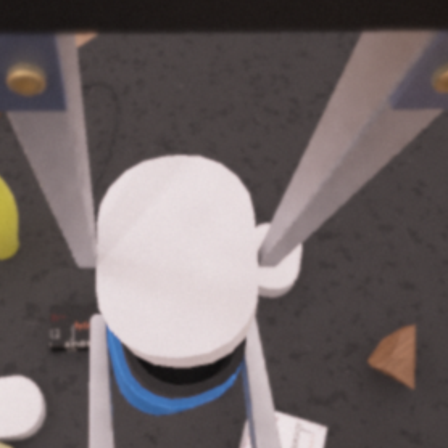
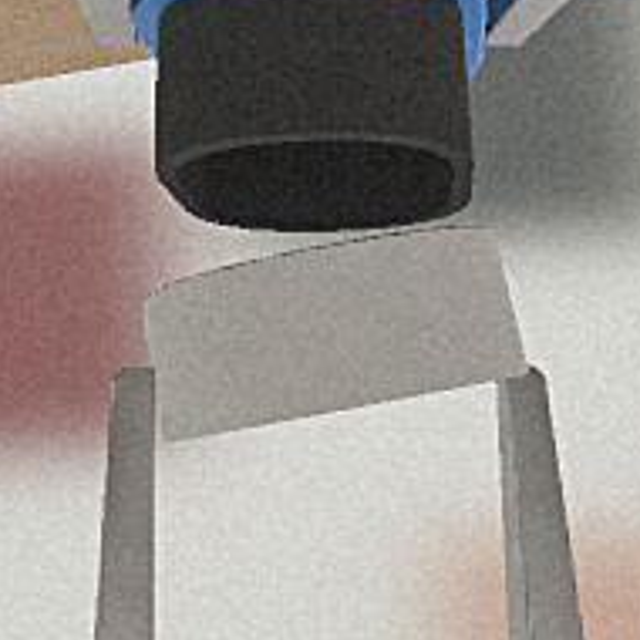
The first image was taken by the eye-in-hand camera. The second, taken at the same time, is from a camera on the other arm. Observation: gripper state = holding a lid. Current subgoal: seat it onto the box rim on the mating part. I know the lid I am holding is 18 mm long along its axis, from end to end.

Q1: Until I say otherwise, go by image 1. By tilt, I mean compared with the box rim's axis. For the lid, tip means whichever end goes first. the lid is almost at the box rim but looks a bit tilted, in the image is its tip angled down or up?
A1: its tip is angled down.

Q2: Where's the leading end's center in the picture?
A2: (180, 270)

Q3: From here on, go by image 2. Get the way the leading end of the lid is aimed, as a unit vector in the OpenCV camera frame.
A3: [-0.18, -0.94, 0.28]

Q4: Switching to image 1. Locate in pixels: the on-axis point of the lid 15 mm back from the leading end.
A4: (175, 254)

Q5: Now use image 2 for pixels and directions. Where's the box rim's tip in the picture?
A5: (319, 190)

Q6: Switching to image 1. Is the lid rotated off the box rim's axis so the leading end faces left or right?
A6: Right

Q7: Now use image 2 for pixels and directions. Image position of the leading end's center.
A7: (307, 274)

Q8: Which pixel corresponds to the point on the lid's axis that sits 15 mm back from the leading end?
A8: (331, 388)

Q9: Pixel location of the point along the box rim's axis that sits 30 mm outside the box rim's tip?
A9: (327, 434)

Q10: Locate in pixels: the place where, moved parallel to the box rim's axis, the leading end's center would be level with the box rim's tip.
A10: (306, 208)

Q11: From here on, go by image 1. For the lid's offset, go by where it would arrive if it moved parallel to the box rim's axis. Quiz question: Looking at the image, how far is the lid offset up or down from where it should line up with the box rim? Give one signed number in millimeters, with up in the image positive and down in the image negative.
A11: +10.6 mm

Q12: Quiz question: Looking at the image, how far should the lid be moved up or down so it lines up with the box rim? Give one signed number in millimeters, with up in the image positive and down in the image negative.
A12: -10.6 mm

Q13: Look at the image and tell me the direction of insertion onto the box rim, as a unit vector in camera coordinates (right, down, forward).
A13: [0.01, 0.27, 0.96]

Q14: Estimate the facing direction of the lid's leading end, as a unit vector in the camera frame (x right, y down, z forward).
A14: [0.19, 0.31, 0.93]

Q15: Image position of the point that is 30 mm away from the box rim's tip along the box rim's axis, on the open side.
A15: (188, 287)

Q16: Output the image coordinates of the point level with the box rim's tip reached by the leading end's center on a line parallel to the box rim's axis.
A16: (177, 277)

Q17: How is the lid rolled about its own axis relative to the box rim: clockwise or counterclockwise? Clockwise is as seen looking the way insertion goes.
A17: Clockwise

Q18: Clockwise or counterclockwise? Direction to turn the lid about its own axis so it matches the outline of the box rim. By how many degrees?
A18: Counterclockwise, 13.8°

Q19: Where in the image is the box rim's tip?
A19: (177, 309)

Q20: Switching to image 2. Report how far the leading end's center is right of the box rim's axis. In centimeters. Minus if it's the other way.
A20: -0.18

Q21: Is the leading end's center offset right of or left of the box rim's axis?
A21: Left
